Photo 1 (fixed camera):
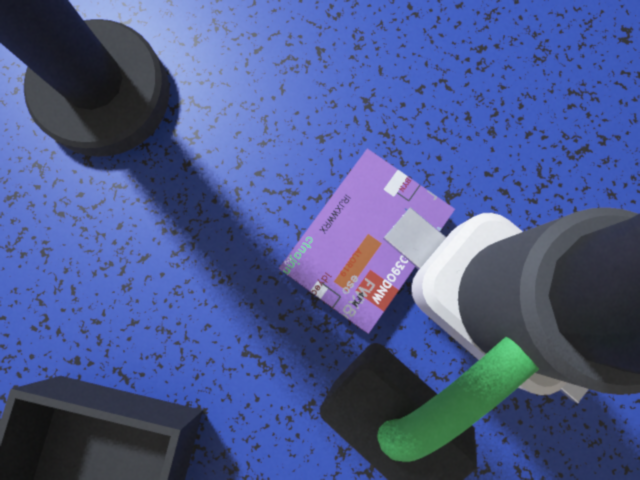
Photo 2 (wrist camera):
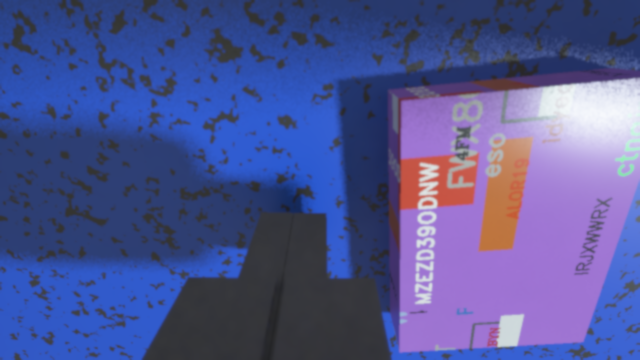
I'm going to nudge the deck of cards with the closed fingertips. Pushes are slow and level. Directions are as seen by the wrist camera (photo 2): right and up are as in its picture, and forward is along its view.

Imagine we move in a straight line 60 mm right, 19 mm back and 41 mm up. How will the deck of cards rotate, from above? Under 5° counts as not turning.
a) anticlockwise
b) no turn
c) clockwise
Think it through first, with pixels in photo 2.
The push goes from (295, 239) to (494, 110).
In photo 2, it goes mostly right.
The center of mass is at (493, 226).
The push's line passes above the center of mass.
Pushing right, above the center of mass, turns it clockwise.
Answer: c
